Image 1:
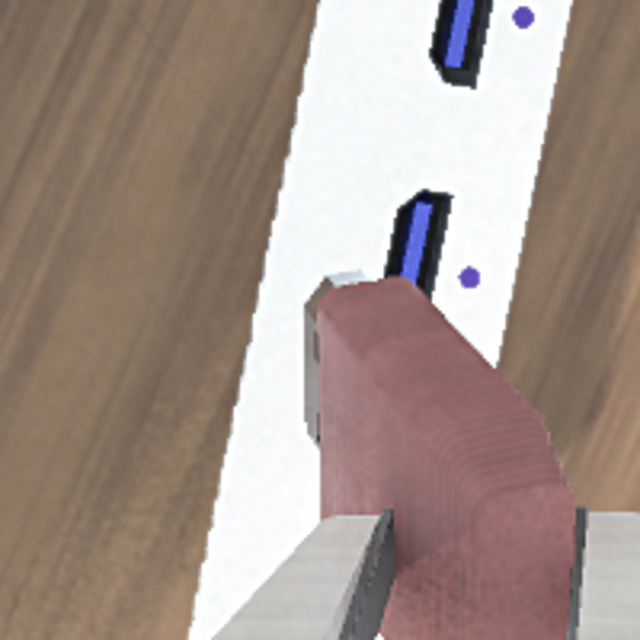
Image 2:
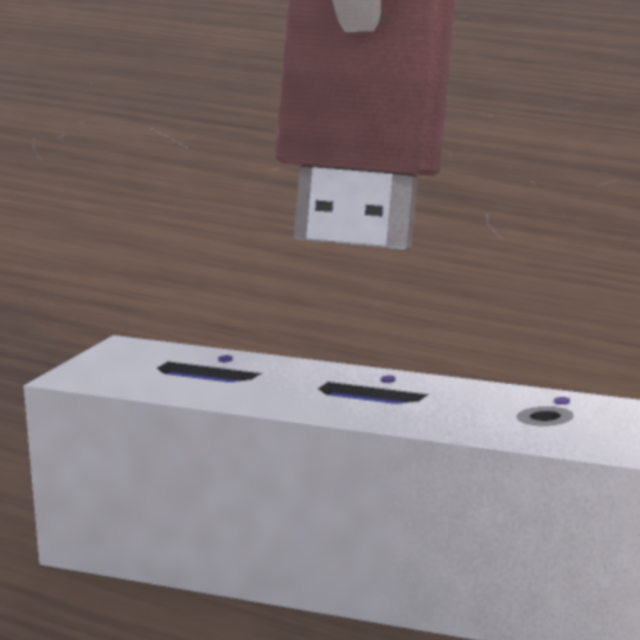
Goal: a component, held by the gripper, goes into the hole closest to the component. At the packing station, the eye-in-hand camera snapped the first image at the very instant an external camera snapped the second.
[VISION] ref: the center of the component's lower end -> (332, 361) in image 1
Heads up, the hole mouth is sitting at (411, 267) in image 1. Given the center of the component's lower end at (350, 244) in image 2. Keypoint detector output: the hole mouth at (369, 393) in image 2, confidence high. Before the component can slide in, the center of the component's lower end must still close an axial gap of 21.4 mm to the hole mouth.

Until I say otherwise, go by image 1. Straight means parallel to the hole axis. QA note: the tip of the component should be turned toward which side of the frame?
Right
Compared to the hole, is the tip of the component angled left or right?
Left.
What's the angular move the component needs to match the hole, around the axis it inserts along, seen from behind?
12.7 degrees clockwise
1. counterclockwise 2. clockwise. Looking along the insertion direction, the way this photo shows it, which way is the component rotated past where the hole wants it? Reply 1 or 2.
1
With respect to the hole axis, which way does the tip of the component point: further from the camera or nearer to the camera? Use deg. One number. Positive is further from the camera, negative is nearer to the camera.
-3.9
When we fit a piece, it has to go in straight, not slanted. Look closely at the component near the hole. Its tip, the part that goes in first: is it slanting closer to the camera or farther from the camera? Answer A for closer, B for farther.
A
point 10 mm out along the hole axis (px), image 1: (415, 304)
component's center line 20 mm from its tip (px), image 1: (417, 477)
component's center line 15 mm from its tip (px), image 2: (361, 119)
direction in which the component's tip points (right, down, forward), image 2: [-0.09, 1.00, 0.03]
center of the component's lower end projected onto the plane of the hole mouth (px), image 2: (358, 412)
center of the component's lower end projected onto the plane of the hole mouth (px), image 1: (335, 276)
